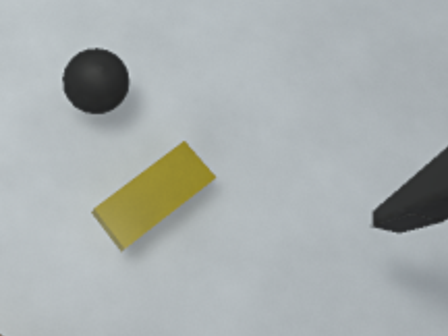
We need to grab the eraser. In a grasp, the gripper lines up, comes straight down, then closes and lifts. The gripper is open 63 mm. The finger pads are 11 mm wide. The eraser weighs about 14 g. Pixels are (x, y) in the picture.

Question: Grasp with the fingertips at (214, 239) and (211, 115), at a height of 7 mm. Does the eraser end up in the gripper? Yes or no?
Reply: No
